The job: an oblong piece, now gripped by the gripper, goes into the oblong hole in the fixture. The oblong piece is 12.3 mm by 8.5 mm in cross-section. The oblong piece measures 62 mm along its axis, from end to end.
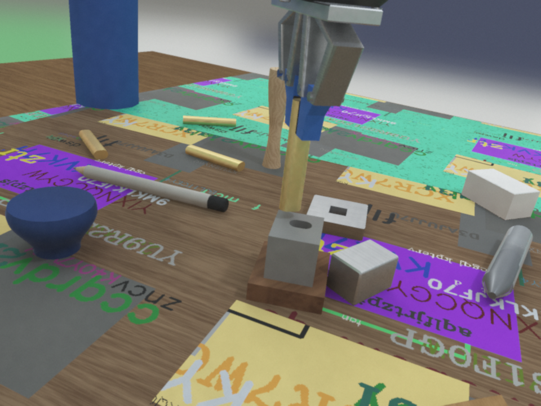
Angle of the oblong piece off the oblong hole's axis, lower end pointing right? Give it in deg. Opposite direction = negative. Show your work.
Lower end at [289, 208]
30 mm back along its center line: [296, 158]
If it were straight, that would be at [296, 159]
The difference has a component of 0.1 px right
At about 1.85 px/mm, that's 0.1 / 1.85 = 0.1 mm
Its rear end leans asin(0.1 / 30) = 0° that way
Answer: 0
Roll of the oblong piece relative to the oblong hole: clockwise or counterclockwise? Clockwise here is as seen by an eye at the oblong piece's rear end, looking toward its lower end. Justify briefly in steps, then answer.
Across its lower end, its midline runs from [279, 208] to [299, 208]
Matched to the oblong hole, that would run from [279, 206] to [300, 210]
So it's rolled about 25° counterclockwise
Answer: counterclockwise
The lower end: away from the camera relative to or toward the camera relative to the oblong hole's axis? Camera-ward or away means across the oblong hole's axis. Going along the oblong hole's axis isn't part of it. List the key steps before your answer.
Lower end at [289, 208], oblong hole at [300, 224]
Gap along the axis ≈ 5.1 mm
Pushed straight in, it lands at [288, 216]
Its miss has a component of 6.1 px away from the camera
Scale that way ≈ 0.81 px/mm
Offset = 6.1 / 0.81 = 7.5 mm
Answer: away
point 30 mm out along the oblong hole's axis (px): [307, 174]
